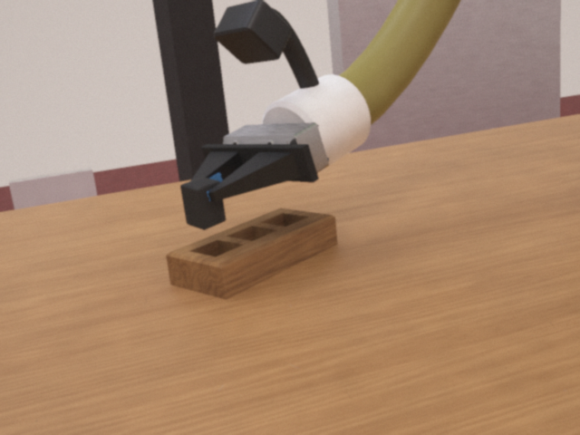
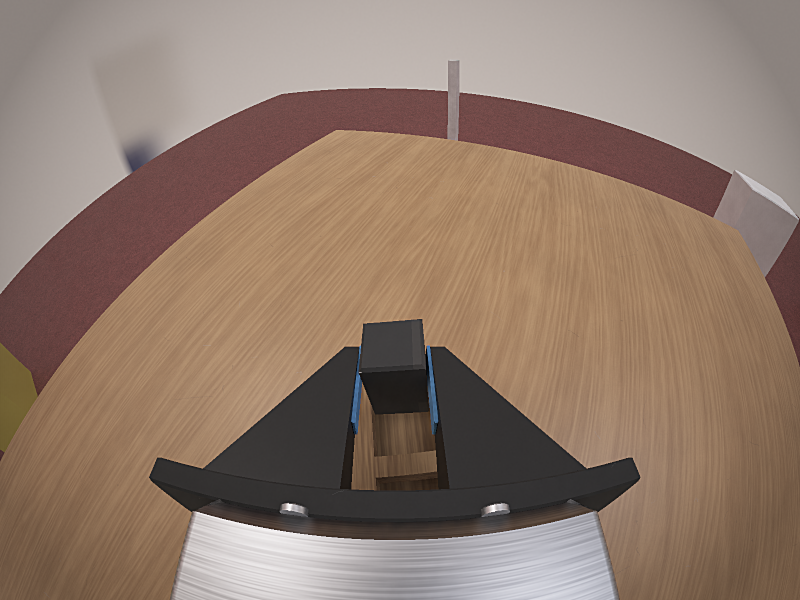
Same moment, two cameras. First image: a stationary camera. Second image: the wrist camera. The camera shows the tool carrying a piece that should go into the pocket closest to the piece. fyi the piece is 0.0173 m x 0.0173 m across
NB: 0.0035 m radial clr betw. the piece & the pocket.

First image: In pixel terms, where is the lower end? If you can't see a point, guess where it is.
(206, 223)
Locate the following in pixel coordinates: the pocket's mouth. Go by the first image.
(216, 248)
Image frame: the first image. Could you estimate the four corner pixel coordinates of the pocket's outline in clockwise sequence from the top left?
(188, 251), (217, 239), (243, 244), (215, 256)
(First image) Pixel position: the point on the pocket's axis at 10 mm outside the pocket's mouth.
(214, 232)
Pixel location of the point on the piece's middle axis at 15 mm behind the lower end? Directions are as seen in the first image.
(202, 200)
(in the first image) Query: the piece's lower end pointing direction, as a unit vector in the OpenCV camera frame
[0.10, 0.92, 0.37]
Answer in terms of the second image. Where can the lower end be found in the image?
(402, 391)
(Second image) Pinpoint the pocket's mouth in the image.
(404, 423)
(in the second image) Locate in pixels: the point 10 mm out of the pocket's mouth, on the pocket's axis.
(403, 413)
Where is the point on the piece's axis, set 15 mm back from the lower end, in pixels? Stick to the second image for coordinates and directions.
(396, 366)
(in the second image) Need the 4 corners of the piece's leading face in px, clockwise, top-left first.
(380, 373), (424, 370), (426, 410), (378, 413)
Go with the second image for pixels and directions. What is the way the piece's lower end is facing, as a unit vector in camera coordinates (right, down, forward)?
[0.13, 0.72, 0.68]
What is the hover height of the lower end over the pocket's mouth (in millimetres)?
17.5
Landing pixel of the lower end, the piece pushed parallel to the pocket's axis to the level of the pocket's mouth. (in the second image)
(404, 411)
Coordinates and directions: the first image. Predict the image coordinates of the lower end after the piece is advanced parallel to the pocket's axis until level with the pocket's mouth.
(210, 250)
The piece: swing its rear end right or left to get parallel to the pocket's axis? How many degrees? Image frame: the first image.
1 deg right
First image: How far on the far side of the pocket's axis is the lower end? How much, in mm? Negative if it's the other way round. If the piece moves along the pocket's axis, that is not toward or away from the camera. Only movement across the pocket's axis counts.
-3.0
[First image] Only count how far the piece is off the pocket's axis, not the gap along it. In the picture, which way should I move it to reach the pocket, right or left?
right
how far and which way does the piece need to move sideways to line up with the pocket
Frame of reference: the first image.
3.9 mm right
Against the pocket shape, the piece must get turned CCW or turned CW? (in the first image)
CCW
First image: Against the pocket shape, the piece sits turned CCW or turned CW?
CW
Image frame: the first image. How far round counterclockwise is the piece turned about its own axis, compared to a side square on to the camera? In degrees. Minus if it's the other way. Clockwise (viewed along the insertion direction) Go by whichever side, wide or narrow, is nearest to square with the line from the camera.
35
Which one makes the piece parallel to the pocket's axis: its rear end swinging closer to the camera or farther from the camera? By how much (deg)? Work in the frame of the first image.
5 deg farther
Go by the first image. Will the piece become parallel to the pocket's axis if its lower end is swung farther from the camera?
No
